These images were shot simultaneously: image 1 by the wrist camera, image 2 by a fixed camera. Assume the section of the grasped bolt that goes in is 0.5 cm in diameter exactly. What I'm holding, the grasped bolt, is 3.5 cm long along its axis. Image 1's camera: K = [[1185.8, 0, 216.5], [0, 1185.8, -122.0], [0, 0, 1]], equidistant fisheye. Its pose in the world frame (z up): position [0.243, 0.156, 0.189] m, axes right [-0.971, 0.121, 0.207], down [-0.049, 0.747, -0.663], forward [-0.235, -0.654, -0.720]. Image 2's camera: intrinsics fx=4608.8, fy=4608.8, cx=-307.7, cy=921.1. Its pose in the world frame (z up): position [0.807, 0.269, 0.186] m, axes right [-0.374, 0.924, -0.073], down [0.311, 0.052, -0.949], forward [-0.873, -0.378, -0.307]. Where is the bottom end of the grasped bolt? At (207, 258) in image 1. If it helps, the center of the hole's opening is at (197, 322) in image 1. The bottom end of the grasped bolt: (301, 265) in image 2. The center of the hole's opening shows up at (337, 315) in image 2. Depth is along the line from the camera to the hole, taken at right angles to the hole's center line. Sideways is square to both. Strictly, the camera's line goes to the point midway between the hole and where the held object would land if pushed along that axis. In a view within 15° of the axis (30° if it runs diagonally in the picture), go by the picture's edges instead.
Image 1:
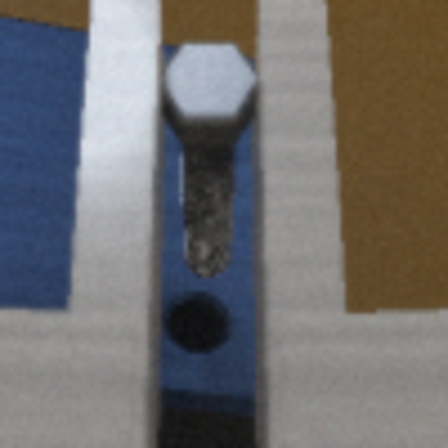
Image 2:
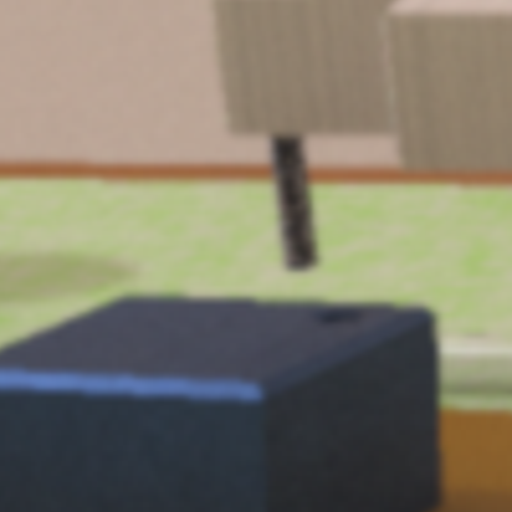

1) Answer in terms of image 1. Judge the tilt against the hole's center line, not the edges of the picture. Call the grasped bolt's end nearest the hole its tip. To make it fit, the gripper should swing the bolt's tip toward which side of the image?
Left
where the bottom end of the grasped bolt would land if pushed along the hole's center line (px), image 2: (302, 315)
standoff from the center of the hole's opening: 7 mm
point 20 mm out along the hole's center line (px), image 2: (332, 165)
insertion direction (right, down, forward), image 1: [-0.21, 0.66, 0.72]
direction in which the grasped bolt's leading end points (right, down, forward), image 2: [0.17, 0.87, 0.46]
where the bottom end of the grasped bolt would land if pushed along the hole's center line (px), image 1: (195, 282)
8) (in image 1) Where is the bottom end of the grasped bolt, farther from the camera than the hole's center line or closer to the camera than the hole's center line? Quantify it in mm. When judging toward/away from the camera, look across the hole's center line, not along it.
farther, 4 mm
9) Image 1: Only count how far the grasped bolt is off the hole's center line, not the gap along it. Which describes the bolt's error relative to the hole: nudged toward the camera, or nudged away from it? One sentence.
It's nudged away from the camera.
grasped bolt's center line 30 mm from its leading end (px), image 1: (208, 110)
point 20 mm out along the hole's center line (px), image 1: (238, 248)
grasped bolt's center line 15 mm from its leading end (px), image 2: (288, 158)
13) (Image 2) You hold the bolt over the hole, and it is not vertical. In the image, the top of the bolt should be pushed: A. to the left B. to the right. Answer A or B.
B
